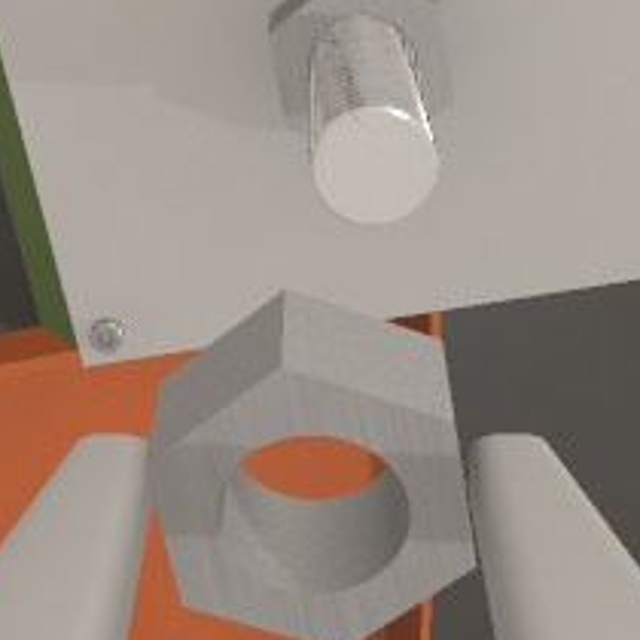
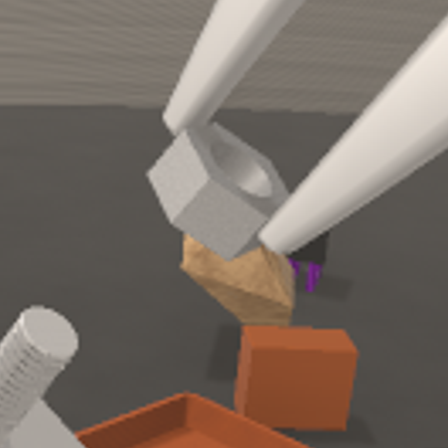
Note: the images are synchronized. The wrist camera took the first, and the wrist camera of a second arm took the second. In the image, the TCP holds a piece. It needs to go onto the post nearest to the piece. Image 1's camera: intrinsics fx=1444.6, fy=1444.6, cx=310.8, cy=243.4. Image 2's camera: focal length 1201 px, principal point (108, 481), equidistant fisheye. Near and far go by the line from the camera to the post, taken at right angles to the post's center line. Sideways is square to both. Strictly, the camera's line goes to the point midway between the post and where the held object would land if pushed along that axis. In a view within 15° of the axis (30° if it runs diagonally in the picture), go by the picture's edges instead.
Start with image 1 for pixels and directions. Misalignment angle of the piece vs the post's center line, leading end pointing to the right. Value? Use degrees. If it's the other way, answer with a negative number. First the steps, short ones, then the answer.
Leading end at (314, 427)
10 mm back along its center line: (313, 491)
If it were straight, that would be at (314, 486)
The difference has a component of 1.6 px to the left
At about 11.65 px/mm, that's 1.6 / 11.65 = 0.1 mm
Its tail end leans asin(0.1 / 10) = 1° that way, so its leading end points to the right
Answer: 1
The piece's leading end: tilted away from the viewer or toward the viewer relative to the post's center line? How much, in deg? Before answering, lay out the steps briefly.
Leading end at (314, 427)
10 mm back along its center line: (313, 491)
If it were straight, that would be at (314, 486)
The difference has a component of 5.6 px away from the viewer
At about 10.0 px/mm, that's 5.6 / 10.0 = 0.6 mm
Its tail end leans asin(0.6 / 10) = 3° that way, so its leading end points toward the viewer
Answer: Toward, 3°
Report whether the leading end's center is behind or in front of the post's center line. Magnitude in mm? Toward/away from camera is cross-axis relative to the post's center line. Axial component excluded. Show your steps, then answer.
Image 1: leading end at (314, 427), post at (374, 168)
Image 2: leading end at (202, 212), post at (50, 330)
Let g be the gap along the axis, d the offset away from image 1's camera, and s the offset to the right in image 1
s ≈ -7.8 mm
In image 1 it looks 23.0 mm out along the axis: 0.34 g + 0.94 d + 0.06 s = 23.0
In image 2 it looks 40.0 mm out along the axis: 0.8 g + 0.56 d + 0.24 s = 40.0
Solving: g = 46.7 mm, d = 8.1 mm
Answer: Behind, 8.1 mm
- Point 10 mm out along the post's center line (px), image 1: (377, 198)
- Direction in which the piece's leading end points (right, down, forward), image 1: [0.01, -0.44, 0.90]
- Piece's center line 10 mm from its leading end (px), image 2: (231, 180)
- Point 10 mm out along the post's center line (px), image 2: (71, 303)
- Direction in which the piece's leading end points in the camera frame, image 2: [-0.55, 0.56, 0.62]
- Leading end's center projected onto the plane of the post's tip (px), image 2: (91, 348)
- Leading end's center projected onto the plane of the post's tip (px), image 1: (313, 233)
